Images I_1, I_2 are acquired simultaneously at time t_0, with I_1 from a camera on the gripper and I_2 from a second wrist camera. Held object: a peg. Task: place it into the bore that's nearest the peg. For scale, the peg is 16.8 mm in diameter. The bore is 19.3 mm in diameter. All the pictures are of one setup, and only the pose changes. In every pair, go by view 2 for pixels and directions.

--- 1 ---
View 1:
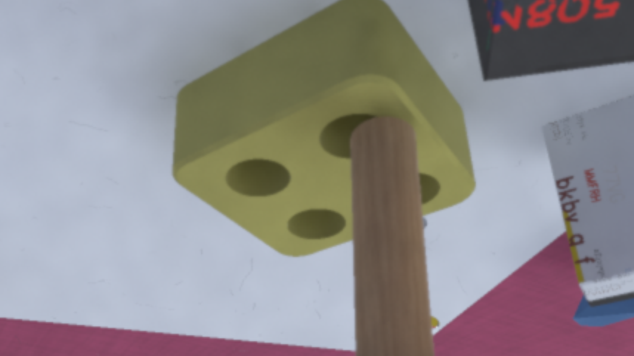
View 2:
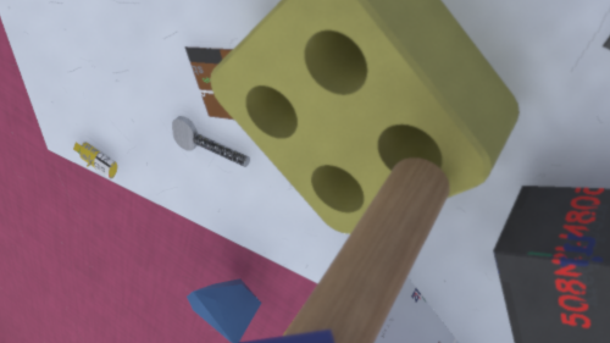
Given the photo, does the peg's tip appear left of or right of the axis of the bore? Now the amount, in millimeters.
7.0 mm right

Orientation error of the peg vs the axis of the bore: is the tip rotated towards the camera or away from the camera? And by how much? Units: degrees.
4.3° away

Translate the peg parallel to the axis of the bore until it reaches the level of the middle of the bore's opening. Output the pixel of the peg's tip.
[425, 174]

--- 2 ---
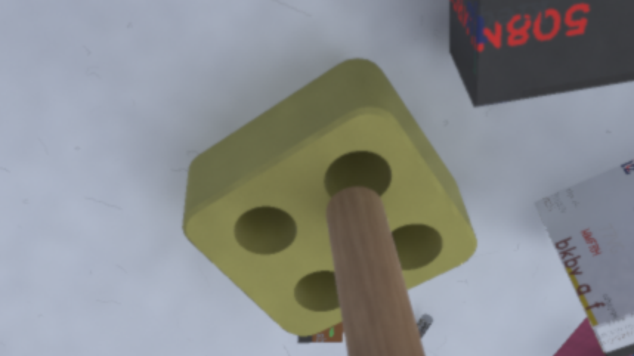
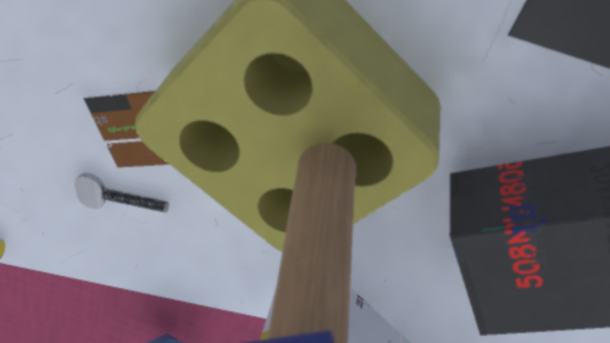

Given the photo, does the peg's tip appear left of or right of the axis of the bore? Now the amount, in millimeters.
9.0 mm left

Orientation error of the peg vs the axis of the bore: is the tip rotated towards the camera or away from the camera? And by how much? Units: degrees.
1.8° away

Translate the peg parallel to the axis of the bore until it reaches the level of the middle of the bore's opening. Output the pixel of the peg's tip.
[327, 160]

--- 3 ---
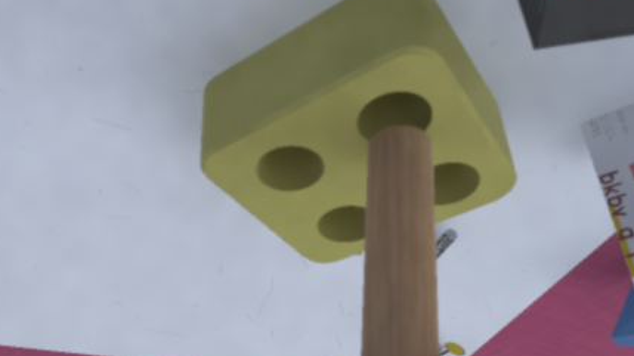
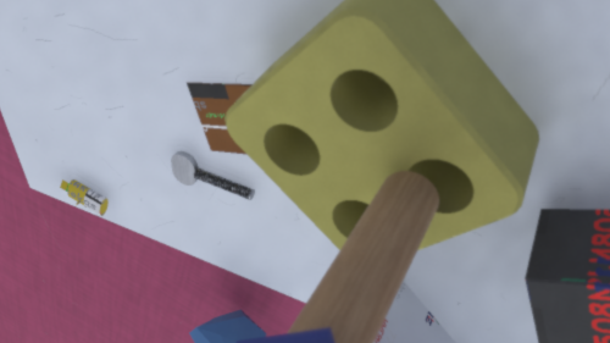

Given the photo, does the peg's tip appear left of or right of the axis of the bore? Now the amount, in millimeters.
6.2 mm left

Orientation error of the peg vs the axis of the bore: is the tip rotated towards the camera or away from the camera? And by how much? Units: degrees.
6.4° away

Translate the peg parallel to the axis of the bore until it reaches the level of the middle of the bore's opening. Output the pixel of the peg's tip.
[412, 190]

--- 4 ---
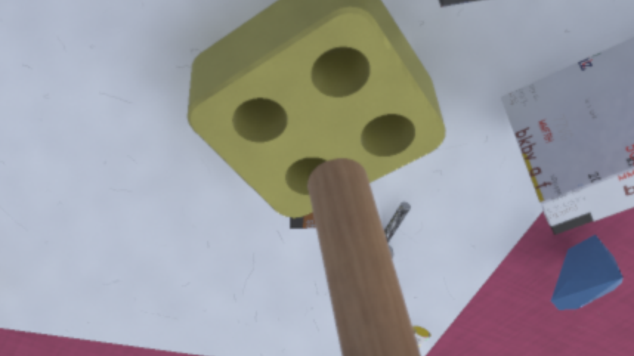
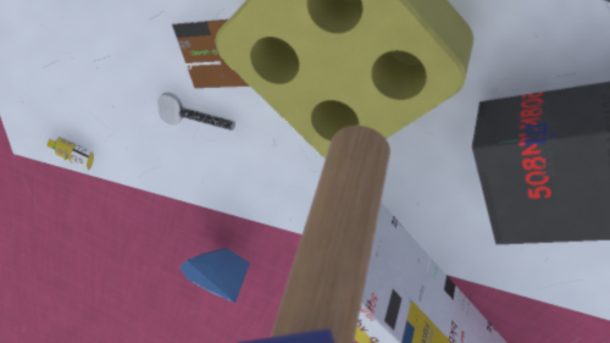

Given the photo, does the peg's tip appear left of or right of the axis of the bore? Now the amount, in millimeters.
2.7 mm left

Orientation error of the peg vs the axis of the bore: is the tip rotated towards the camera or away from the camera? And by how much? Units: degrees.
2.1° towards

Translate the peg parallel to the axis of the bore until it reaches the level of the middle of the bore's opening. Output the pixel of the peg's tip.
[395, 62]

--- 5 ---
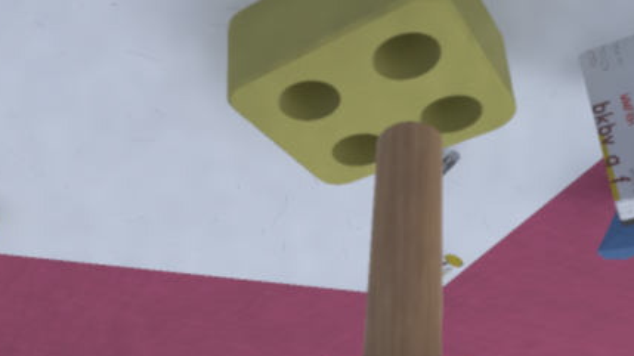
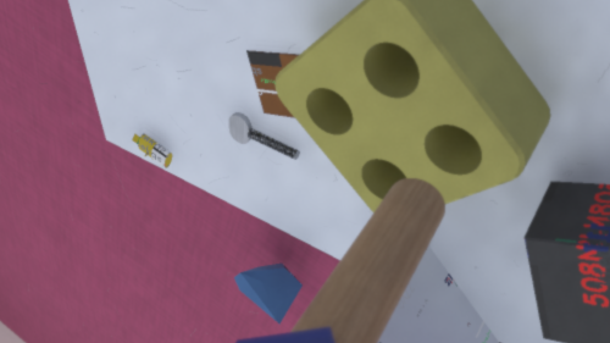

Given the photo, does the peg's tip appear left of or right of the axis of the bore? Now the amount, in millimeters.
0.2 mm right

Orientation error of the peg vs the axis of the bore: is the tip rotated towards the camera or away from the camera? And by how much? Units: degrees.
10.4° away

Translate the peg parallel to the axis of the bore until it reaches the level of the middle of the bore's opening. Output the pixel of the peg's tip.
[456, 145]

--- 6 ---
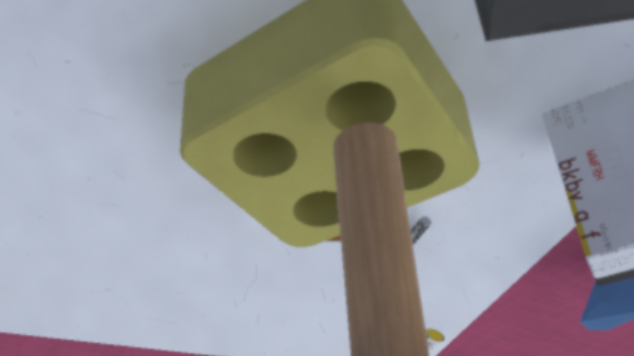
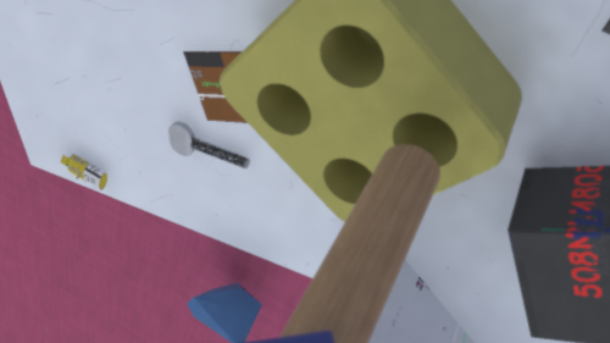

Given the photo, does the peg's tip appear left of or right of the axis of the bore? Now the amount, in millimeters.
0.0 mm

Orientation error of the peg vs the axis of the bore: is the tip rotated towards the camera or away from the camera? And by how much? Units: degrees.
0.0°

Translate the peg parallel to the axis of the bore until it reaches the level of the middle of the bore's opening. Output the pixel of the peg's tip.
[424, 141]
